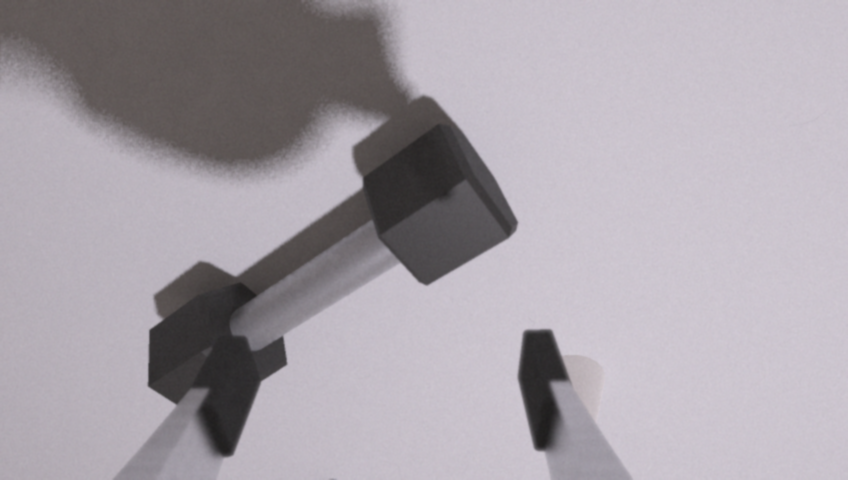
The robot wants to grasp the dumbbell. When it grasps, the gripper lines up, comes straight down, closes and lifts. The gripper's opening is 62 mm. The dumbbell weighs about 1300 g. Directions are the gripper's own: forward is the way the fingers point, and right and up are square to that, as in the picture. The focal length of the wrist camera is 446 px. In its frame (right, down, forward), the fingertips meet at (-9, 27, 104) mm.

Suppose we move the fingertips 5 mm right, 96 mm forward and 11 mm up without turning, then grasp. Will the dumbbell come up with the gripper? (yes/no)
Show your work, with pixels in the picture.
Open fingertips: (336, 162) and (490, 159)
Their height above the table: 31 mm
Way in: clear.
The fingers overlap it by 22 mm from their tips.
They meet a corner or a slope.
That's too steep for friction to hold.
Answer: no
